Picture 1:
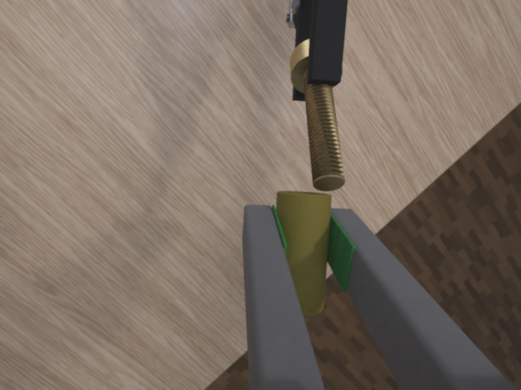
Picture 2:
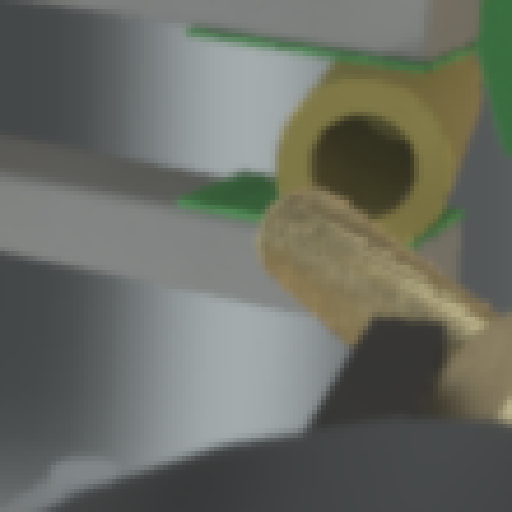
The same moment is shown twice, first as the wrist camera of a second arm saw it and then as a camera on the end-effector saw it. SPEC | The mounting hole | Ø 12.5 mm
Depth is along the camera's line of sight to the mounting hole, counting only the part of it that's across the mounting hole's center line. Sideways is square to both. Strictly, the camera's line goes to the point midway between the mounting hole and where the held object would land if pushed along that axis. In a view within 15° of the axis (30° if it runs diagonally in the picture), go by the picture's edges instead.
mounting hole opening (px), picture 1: (304, 192)
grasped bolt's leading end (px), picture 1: (328, 184)
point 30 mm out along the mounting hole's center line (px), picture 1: (309, 113)
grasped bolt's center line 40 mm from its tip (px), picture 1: (319, 101)
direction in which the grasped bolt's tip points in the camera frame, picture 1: [0.00, 0.89, -0.46]
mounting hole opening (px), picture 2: (363, 167)
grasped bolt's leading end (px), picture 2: (304, 235)
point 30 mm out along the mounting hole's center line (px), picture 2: (320, 242)
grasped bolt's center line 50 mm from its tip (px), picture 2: (506, 402)
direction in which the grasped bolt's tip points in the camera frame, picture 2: [-0.46, -0.19, 0.87]
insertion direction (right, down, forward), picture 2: [0.06, -0.16, 0.98]
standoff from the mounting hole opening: 4 mm
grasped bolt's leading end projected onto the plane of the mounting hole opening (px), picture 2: (309, 226)
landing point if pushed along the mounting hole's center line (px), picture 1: (328, 194)
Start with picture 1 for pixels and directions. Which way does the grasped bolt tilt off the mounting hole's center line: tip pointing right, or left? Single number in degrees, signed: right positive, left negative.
7.9
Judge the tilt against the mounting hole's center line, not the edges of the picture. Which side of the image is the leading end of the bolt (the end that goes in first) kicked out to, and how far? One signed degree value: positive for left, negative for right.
-7.9°
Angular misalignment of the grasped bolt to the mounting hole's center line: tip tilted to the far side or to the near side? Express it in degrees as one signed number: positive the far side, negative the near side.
-30.3
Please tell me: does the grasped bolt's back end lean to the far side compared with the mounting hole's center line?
yes
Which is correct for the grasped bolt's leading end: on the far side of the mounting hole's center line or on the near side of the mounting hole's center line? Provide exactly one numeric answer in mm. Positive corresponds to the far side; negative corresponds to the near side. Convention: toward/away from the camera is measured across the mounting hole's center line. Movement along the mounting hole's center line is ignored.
-3
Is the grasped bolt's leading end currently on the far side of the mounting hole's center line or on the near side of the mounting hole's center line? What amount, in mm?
near side, 3 mm
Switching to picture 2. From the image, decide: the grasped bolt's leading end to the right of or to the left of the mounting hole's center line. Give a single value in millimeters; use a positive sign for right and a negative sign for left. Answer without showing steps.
-2
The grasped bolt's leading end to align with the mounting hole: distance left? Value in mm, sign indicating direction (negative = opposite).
-2
